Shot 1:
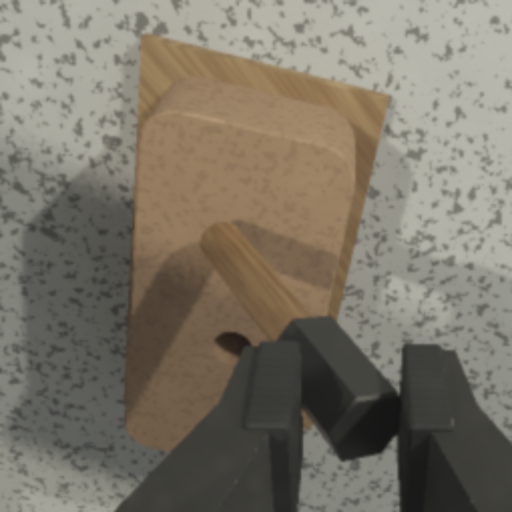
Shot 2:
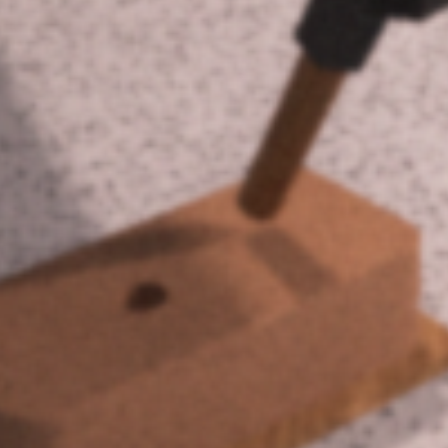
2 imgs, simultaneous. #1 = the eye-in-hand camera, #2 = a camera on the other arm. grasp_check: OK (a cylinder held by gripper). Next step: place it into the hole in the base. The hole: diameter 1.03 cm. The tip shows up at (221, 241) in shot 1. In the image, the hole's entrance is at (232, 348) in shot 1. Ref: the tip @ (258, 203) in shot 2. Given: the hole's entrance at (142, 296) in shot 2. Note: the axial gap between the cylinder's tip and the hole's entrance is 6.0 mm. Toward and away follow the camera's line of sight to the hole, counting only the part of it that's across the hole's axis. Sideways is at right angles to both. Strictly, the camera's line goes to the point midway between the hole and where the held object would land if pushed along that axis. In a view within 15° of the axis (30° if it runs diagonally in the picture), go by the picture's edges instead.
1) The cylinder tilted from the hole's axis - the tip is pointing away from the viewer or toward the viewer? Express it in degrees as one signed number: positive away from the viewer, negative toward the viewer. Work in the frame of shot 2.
+22
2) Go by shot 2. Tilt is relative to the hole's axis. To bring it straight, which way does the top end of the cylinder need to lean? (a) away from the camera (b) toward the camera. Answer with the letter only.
a
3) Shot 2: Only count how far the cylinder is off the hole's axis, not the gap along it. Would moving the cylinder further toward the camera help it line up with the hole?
Yes
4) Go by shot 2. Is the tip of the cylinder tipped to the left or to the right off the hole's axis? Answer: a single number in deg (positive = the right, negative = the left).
-18
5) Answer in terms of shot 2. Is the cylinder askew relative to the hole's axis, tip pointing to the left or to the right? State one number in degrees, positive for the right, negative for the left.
-18
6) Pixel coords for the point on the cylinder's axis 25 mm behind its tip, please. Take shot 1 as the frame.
(264, 295)
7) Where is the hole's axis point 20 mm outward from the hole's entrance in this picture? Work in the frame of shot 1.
(221, 395)
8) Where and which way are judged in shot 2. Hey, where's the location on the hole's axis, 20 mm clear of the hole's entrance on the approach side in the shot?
(132, 206)
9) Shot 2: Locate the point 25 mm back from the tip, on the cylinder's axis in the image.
(297, 120)
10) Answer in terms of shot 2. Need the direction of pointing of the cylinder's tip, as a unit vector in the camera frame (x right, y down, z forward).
[-0.25, 0.53, 0.81]
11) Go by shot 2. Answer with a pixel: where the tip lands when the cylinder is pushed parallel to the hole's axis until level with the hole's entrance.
(259, 228)
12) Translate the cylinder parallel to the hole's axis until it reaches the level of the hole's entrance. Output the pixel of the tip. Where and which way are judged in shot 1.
(224, 230)
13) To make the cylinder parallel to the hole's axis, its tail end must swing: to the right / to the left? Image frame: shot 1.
left
